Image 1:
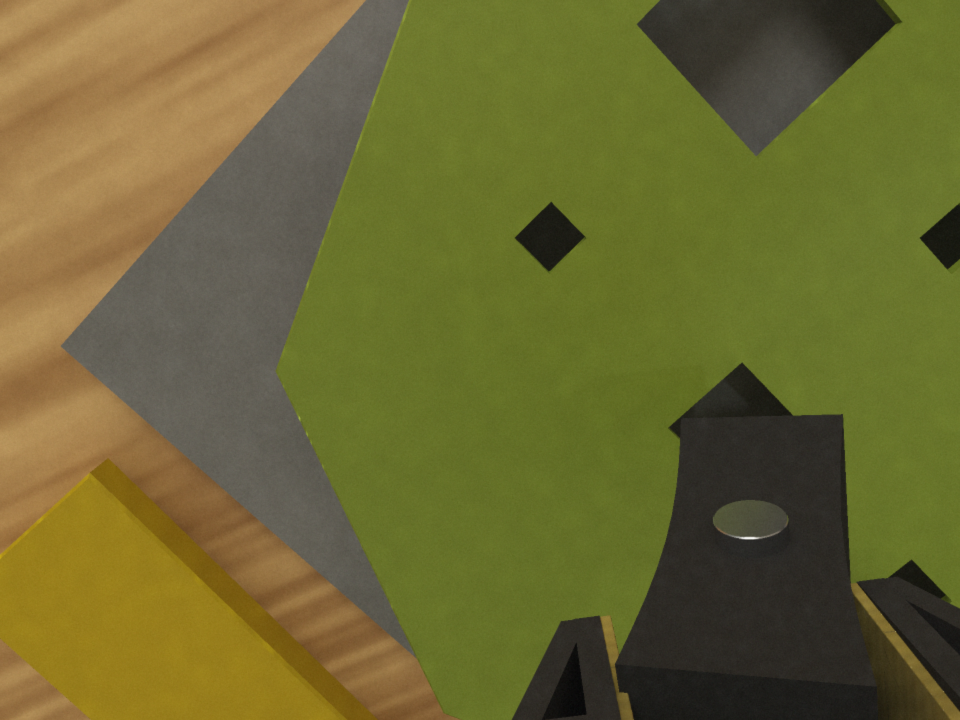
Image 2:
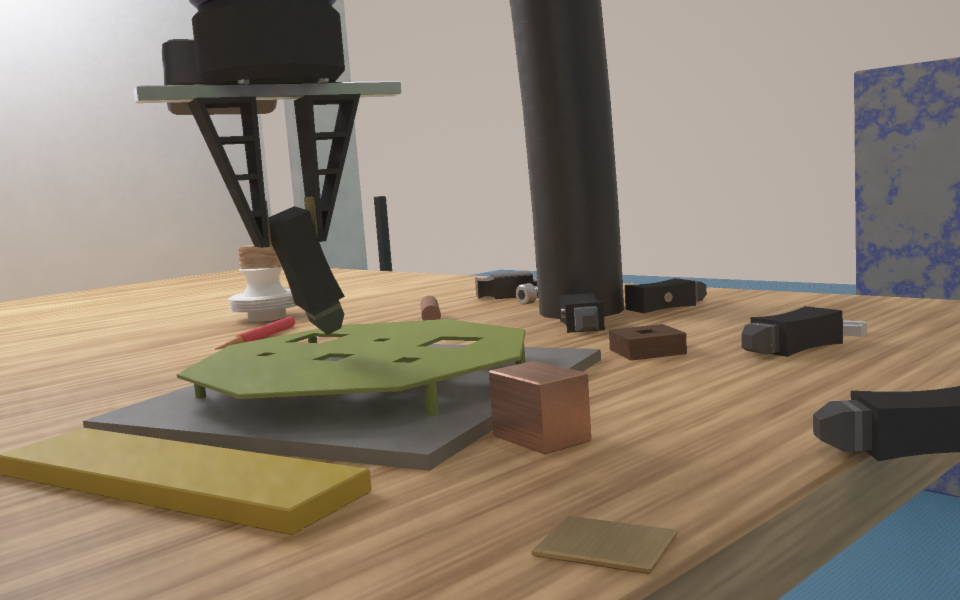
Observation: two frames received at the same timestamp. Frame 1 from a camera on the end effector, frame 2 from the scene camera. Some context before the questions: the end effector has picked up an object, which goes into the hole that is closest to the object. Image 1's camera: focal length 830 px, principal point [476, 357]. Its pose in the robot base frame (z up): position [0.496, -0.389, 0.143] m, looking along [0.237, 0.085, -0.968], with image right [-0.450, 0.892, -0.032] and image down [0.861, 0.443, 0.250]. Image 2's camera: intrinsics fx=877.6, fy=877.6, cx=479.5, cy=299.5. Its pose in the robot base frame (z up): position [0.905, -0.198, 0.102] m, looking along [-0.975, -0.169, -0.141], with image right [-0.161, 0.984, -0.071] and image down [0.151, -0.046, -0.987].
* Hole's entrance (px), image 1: [736, 428]
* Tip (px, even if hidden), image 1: [769, 444]
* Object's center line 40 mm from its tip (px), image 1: [759, 637]
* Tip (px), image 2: [332, 330]
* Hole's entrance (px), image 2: [333, 357]
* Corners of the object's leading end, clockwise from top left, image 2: [323, 331], [336, 325], [341, 328], [327, 335]
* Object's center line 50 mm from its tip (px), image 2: [291, 233]
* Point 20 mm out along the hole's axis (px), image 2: [329, 315]
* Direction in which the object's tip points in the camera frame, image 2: [0.31, 0.88, 0.35]
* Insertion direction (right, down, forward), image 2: [0.07, 0.99, 0.14]
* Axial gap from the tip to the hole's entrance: 12 mm
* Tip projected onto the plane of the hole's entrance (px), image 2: [334, 356]
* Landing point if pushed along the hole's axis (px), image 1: [744, 416]
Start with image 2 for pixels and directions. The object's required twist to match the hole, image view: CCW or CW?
CCW
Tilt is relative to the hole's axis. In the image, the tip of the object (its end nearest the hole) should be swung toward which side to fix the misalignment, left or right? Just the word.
left
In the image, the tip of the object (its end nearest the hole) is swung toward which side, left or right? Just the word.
right
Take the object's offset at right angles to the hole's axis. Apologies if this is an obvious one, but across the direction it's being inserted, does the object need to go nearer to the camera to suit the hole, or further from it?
nearer
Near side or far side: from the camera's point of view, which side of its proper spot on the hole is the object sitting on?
Far side
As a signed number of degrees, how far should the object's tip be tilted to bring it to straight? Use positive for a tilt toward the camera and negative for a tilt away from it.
+11°
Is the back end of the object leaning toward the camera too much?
Yes
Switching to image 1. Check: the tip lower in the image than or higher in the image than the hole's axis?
Higher
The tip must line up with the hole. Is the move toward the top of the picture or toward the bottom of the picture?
Down
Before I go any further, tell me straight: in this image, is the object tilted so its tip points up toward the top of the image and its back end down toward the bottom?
Yes
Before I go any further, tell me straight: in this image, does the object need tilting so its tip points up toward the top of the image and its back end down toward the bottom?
No
